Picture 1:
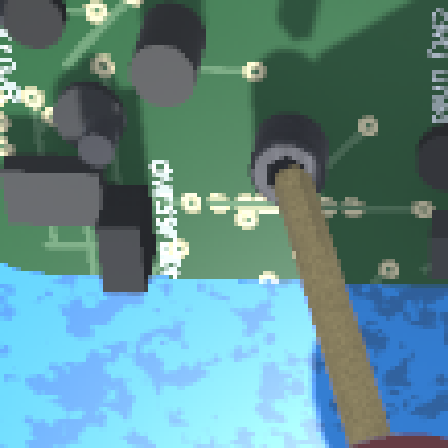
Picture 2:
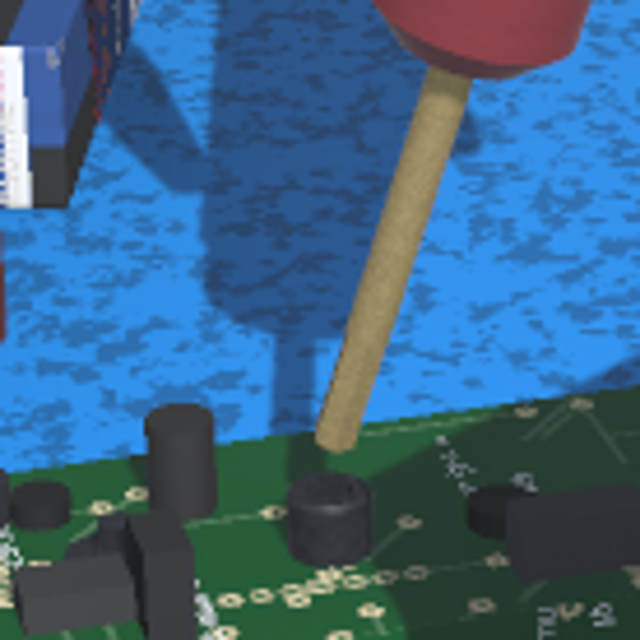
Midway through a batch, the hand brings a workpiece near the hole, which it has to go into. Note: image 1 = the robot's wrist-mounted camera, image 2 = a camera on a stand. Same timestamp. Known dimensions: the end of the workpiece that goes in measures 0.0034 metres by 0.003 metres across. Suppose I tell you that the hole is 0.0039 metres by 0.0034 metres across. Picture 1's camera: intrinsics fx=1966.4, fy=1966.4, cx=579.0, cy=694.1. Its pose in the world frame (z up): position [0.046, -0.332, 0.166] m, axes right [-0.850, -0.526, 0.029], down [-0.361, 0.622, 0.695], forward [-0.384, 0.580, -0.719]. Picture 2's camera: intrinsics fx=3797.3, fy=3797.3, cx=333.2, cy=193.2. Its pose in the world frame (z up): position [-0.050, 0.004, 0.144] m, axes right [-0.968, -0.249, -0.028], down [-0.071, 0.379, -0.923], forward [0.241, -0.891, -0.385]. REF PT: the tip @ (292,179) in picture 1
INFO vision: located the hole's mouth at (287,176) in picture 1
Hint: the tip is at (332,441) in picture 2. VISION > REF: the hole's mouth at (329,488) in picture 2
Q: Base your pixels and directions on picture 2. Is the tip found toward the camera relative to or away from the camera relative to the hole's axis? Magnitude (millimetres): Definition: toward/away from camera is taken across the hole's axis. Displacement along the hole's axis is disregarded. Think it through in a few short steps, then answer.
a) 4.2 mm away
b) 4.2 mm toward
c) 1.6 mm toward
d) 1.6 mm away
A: Picture 2: tip at (332,441), hole at (329,488)
Picture 1: tip at (292,179), hole at (287,176)
Let g be the gap along the axis, d the offset away from picture 2's camera, and s the offset to the right in picture 2
s ≈ 0.4 mm
In picture 2 it looks 3.6 mm out along the axis: 0.89 g + 0.45 d = 3.6
In picture 1 it looks 0.2 mm out along the axis: 0.5 g - 0.87 d + 0.04 s = 0.2
Solving: g = 3.2 mm, d = 1.6 mm
So: d
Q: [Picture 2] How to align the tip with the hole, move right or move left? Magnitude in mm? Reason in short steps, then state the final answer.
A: Tip at (332,441), hole at (329,488)
Gap along the axis ≈ 3.2 mm
Pushed straight in, it lands at (333,479)
Its miss has a component of 5.2 px right
Scale that way ≈ 12.99 px/mm
Offset = 5.2 / 12.99 = 0.4 mm
So: 0.4 mm left
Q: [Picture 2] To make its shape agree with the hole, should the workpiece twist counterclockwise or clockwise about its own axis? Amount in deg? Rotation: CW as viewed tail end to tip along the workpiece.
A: Unclear from this view: probably between 4° clockwise and 24° counterclockwise. A closer look or another angle would help.
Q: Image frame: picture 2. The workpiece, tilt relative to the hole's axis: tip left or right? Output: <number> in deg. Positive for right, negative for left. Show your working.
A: Tip at (332,441)
30 mm back along its center line: (440,107)
If it were straight, that would be at (321,77)
The difference has a component of 117.7 px right
At about 13.6 px/mm, that's 117.7 / 13.6 = 8.7 mm
Its tail end leans asin(8.7 / 30) = 17° that way, so its tip points left
So: -17
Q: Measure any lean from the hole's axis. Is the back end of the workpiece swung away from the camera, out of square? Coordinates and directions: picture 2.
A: No
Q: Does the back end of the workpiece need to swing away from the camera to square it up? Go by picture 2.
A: Yes
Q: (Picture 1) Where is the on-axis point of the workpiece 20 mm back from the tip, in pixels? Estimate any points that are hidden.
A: (340,341)
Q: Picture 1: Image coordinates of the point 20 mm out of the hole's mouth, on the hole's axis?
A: (267,302)
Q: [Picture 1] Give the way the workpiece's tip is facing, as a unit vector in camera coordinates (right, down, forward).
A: [-0.27, -0.79, 0.55]
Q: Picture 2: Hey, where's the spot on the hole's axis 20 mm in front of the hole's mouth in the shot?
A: (321,250)
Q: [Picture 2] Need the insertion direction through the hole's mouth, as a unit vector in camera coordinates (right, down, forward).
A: [0.03, 0.92, 0.38]
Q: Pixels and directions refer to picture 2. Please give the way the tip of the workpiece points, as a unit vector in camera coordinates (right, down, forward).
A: [-0.26, 0.85, 0.46]
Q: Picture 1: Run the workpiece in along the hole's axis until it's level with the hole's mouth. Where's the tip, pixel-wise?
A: (295,161)
